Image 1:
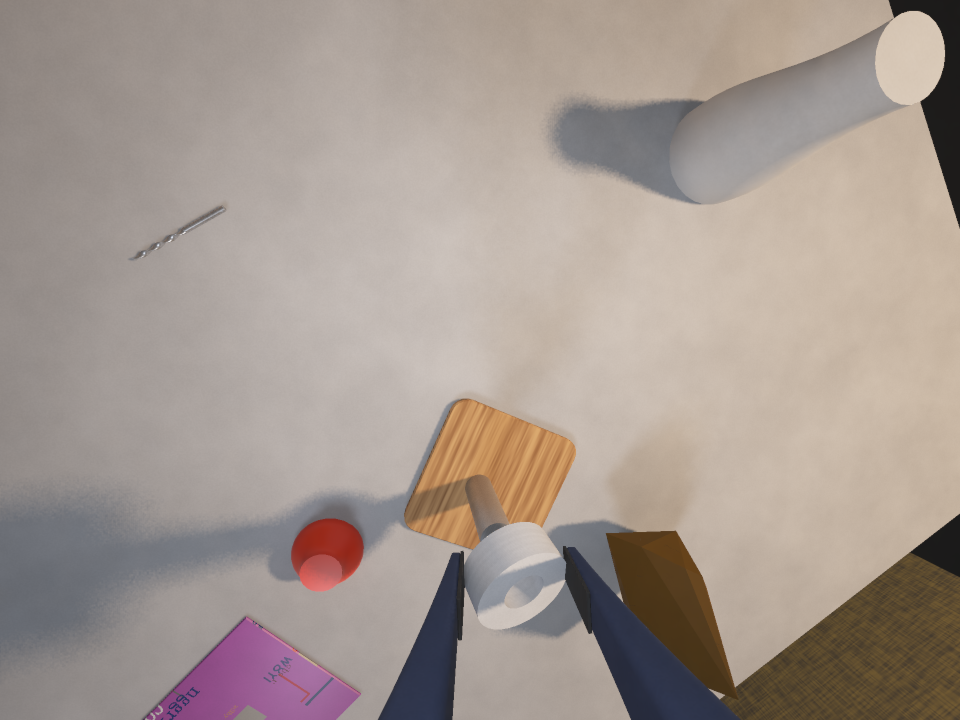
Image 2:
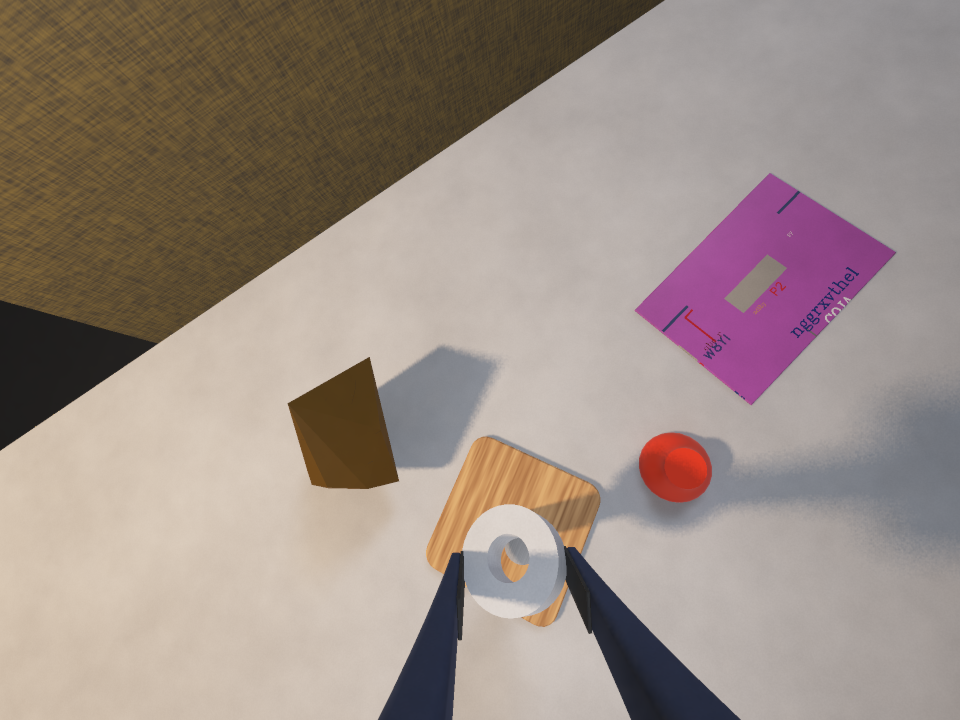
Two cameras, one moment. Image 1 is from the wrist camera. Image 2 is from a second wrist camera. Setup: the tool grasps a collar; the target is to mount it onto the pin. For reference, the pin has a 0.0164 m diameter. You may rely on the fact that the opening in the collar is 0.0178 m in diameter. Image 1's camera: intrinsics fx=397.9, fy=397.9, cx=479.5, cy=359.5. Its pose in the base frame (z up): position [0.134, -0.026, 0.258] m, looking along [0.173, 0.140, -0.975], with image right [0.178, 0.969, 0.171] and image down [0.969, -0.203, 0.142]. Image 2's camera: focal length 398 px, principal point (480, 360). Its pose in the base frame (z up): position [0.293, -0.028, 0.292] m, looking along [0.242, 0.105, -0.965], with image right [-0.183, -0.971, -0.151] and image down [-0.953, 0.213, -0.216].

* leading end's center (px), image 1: (505, 558)
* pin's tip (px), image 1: (497, 539)
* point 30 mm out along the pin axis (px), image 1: (513, 582)
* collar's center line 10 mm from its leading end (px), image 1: (516, 578)
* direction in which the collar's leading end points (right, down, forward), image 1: [-0.40, -0.40, 0.83]
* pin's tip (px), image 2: (521, 546)
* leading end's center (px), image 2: (520, 560)
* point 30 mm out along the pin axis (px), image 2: (518, 563)
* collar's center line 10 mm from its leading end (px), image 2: (512, 558)
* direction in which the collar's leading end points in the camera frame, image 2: [0.38, 0.46, 0.80]
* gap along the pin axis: 0.017 m
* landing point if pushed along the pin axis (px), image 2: (522, 550)
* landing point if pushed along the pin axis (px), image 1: (497, 535)
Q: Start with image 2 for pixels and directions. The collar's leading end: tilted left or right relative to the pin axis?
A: right
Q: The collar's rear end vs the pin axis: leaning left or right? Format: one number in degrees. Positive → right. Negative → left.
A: -14
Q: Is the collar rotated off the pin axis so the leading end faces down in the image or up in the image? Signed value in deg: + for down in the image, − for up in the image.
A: 16
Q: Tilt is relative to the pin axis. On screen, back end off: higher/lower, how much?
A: Higher, 16°
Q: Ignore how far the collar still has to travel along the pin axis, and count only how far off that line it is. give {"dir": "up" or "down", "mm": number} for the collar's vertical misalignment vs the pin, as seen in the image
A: {"dir": "down", "mm": 2}
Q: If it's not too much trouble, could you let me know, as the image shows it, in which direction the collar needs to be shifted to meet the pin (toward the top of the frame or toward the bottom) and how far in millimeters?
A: Toward the top of the frame, 2 mm
